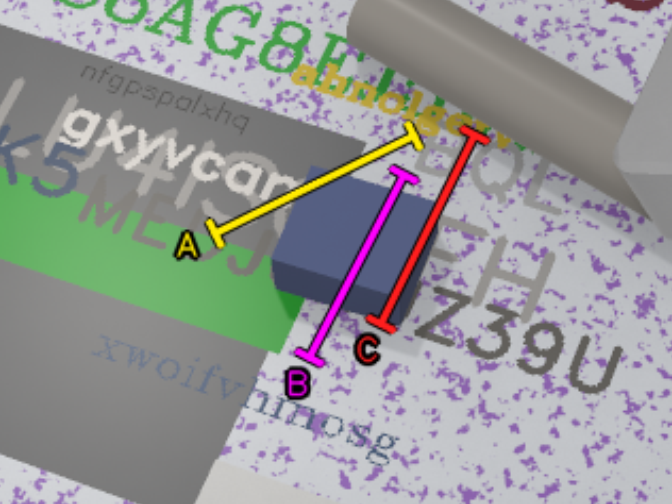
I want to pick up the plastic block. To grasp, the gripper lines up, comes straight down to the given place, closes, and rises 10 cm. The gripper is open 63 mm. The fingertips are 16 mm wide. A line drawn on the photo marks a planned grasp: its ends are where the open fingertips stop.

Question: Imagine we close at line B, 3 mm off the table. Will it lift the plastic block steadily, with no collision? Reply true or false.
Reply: true
